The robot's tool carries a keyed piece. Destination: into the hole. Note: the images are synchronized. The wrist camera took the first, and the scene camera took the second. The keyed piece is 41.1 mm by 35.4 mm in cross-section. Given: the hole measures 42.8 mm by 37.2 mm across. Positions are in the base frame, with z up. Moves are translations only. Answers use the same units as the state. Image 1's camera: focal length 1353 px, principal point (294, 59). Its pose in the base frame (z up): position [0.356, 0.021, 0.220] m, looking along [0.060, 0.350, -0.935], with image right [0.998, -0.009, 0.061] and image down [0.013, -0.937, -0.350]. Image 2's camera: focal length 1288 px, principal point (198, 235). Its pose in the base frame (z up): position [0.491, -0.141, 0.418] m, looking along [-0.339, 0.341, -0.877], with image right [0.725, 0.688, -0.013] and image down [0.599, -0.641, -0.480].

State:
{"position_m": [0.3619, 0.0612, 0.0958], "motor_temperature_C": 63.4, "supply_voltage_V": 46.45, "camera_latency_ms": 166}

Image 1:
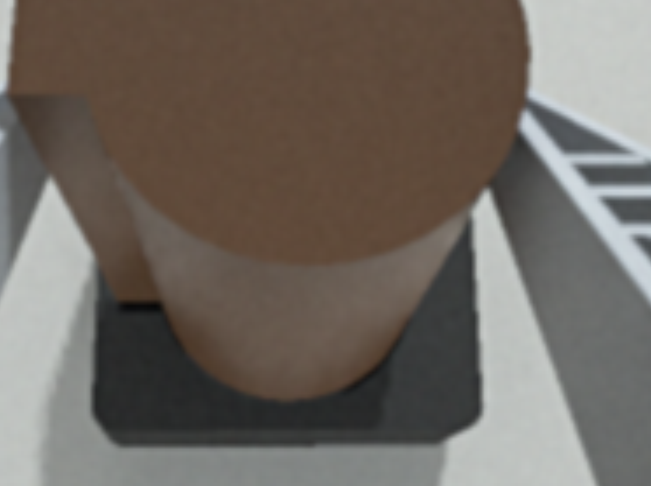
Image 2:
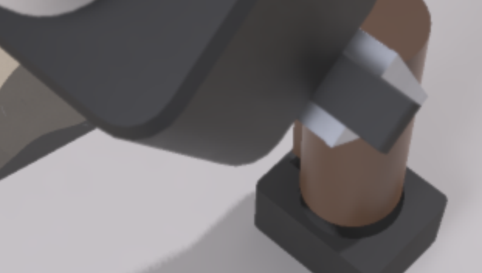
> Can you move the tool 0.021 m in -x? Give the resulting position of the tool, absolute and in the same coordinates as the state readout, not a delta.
[0.3409, 0.0612, 0.0958]

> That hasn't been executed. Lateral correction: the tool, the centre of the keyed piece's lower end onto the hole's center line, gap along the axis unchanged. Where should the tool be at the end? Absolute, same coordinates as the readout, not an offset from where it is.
[0.3624, 0.0619, 0.0958]
